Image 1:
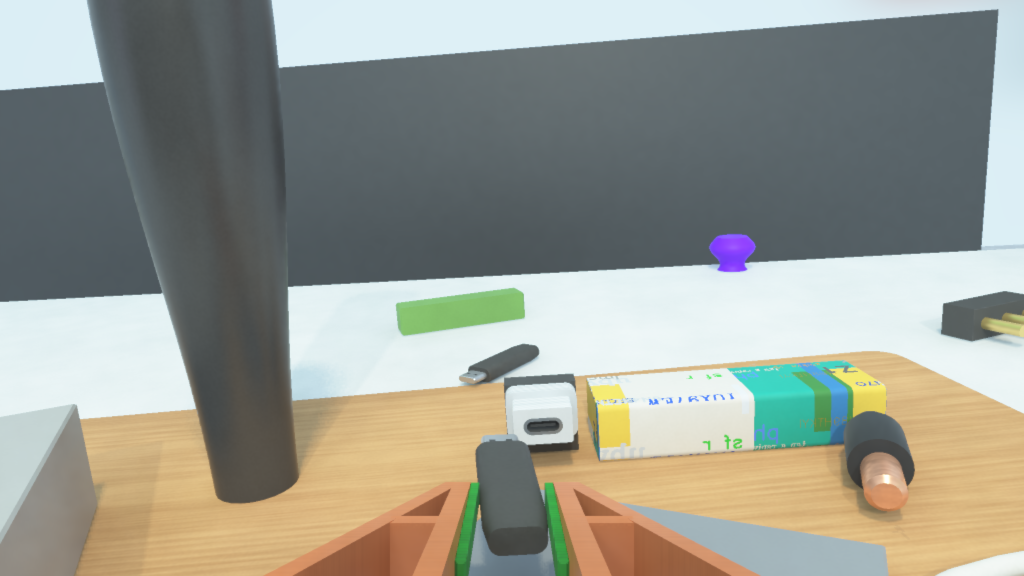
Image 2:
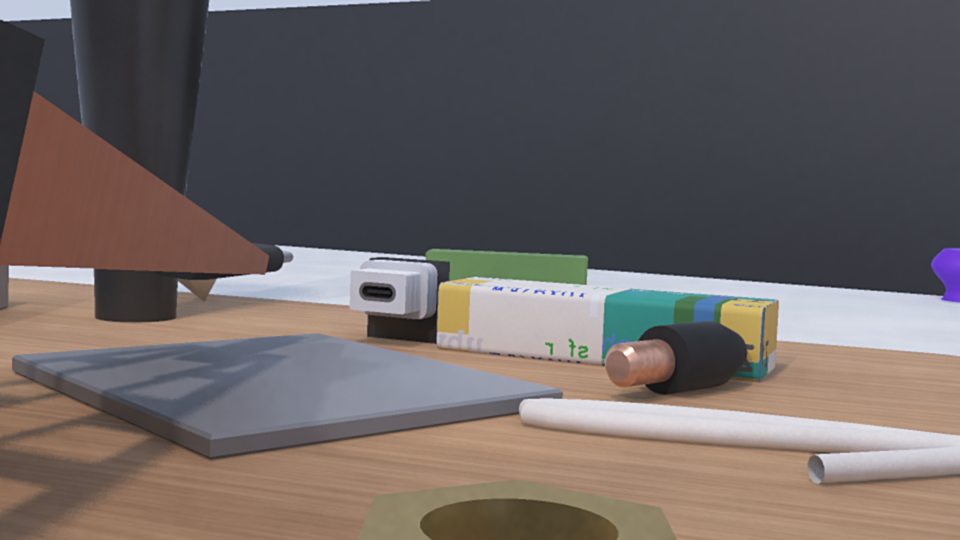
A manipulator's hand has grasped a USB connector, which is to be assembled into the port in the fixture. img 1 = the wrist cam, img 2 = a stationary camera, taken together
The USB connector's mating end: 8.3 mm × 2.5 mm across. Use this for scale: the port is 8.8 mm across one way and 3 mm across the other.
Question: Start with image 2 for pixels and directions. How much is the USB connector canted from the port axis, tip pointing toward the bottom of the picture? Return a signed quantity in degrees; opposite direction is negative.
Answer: -1

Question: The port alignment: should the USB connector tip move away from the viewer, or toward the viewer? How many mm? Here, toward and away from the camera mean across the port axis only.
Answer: Toward, 9 mm

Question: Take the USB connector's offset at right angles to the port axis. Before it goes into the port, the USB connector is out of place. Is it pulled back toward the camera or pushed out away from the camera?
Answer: Pushed out

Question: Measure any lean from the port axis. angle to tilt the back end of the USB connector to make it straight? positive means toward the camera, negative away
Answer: -5°

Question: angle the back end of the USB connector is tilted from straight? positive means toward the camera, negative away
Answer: +5°

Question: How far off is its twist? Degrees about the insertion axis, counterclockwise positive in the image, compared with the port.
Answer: -4

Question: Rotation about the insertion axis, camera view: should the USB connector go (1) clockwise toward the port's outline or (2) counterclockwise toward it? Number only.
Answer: 2

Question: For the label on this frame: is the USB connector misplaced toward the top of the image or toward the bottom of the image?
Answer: Top

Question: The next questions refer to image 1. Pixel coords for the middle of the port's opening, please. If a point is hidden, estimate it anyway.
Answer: (543, 426)

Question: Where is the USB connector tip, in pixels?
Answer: (499, 439)

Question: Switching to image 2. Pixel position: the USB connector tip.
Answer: (277, 255)

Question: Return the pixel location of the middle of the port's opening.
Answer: (377, 292)

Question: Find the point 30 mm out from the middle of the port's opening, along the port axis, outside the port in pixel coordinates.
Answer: (312, 302)

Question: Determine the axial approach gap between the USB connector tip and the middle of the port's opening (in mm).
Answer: 29 mm

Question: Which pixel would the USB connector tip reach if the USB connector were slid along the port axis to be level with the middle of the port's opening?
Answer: (342, 250)

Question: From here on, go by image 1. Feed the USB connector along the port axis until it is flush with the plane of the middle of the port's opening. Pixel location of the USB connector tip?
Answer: (501, 393)

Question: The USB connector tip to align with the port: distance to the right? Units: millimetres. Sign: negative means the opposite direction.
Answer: +11

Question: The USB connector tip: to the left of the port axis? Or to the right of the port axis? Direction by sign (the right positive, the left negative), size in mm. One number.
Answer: -11
